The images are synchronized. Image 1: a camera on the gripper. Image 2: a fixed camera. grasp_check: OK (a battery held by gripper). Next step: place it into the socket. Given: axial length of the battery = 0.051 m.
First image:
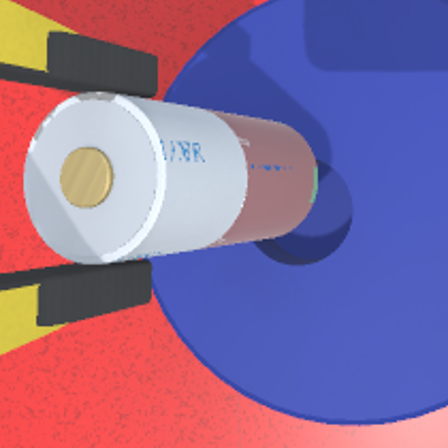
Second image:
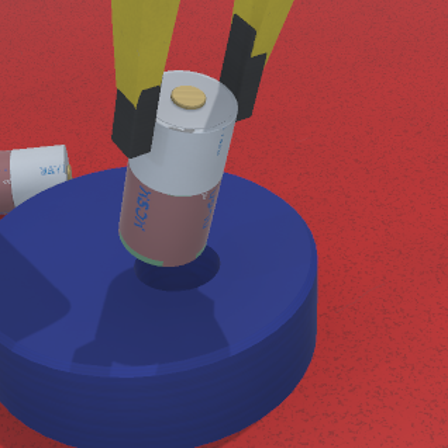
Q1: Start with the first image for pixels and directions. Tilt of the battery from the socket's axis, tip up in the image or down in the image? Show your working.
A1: Tip at [265, 179]
50 mm back along its center line: [90, 177]
If it were straight, that would be at [181, 163]
The difference has a component of 13.2 px down in the image
At about 6.77 px/mm, that's 13.2 / 6.77 = 1.9 mm
Its back end leans asin(1.9 / 50) = 2° that way, so its tip points up in the image
=> Up
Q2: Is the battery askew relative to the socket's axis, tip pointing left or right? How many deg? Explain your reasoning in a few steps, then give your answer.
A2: Tip at [265, 179]
50 mm back along its center line: [90, 177]
If it were straight, that would be at [181, 163]
The difference has a component of 97.8 px left
At about 6.81 px/mm, that's 97.8 / 6.81 = 14.4 mm
Its back end leans asin(14.4 / 50) = 17° that way, so its tip points right
=> Right, 17°
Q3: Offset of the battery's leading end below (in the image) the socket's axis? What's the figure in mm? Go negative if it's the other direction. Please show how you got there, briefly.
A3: Tip at [265, 179], socket at [298, 210]
Gap along the axis ≈ 16.7 mm
Pushed straight in, it lands at [282, 182]
Its miss has a component of 28.3 px up in the image
Scale that way ≈ 4.07 px/mm
Offset = 28.3 / 4.07 = 7.0 mm
=> -7.0
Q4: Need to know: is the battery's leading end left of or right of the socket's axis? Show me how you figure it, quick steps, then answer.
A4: Tip at [265, 179], socket at [298, 210]
Gap along the axis ≈ 16.7 mm
Pushed straight in, it lands at [282, 182]
Its miss has a component of 17.1 px left
Scale that way ≈ 4.07 px/mm
Offset = 17.1 / 4.07 = 4.2 mm
=> Left
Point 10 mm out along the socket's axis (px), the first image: [290, 210]
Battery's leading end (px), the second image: [162, 233]
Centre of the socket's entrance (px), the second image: [177, 264]
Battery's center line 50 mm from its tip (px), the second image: [188, 99]
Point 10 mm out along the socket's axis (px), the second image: [174, 237]
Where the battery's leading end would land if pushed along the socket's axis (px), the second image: [166, 279]
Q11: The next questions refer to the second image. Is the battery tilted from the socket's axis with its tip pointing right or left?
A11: Left
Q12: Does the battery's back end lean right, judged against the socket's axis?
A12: Yes
